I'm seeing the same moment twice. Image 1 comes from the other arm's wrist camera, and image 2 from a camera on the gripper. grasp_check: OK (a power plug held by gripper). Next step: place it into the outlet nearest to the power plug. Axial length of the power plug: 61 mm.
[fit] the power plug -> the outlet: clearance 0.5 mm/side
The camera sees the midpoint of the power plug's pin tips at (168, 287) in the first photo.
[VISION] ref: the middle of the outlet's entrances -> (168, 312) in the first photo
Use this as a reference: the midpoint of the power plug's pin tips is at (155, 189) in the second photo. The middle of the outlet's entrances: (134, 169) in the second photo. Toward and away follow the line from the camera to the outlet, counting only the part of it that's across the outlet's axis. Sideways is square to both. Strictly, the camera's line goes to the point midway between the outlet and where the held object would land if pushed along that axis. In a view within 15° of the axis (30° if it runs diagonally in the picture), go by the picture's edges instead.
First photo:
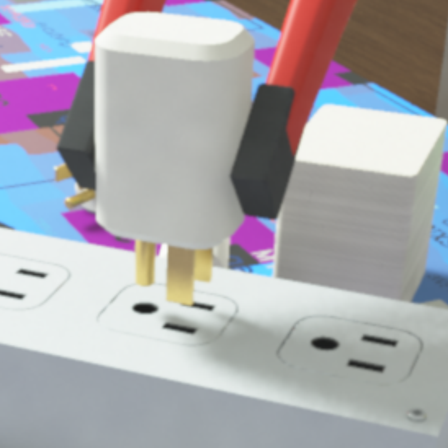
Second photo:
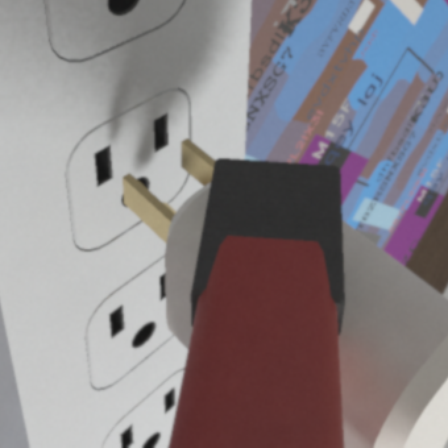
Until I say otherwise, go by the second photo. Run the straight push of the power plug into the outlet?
Yes. It's lined up and straight, so guide it straight in.
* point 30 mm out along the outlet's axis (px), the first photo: (172, 194)
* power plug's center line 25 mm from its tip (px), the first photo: (171, 187)
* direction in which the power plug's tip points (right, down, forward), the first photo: [0.01, 0.84, 0.54]
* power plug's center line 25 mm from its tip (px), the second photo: (250, 273)
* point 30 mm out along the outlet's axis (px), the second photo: (243, 266)
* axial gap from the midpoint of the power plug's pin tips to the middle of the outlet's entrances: 0.0065 m
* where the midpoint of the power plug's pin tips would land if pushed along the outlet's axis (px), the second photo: (134, 170)
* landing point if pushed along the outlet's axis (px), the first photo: (167, 312)
